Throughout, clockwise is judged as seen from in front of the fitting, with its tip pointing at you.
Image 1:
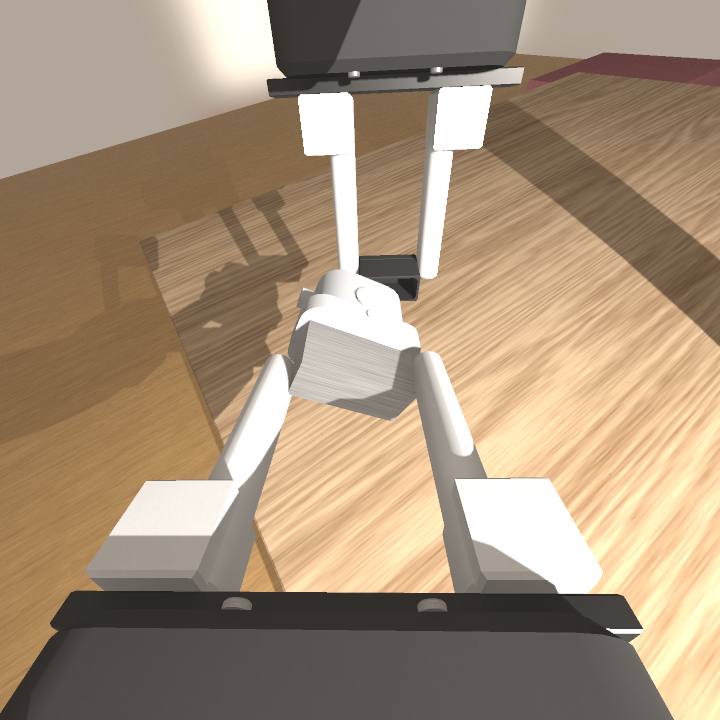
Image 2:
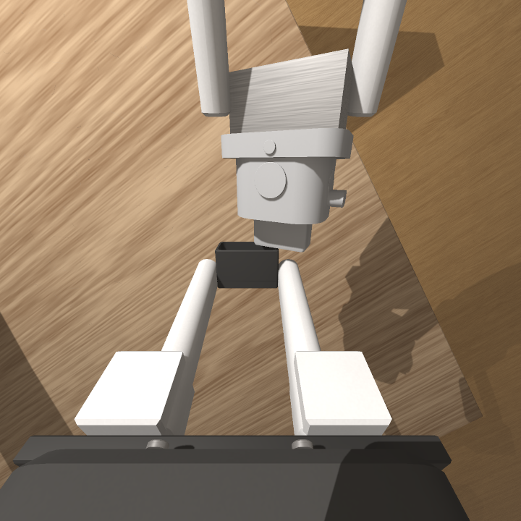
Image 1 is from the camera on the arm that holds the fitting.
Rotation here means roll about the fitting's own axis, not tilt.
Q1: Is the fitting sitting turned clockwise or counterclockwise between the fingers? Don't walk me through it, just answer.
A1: Counterclockwise
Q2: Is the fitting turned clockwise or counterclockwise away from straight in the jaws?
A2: Counterclockwise
